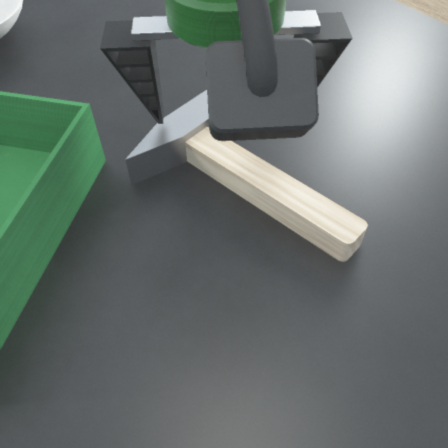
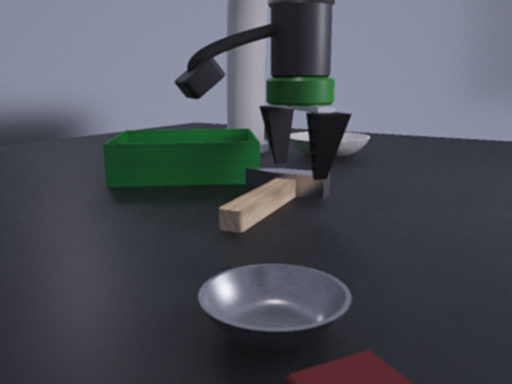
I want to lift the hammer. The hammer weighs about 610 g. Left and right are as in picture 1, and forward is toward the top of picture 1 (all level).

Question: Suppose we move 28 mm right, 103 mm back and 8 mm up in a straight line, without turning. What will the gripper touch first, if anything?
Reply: Nothing
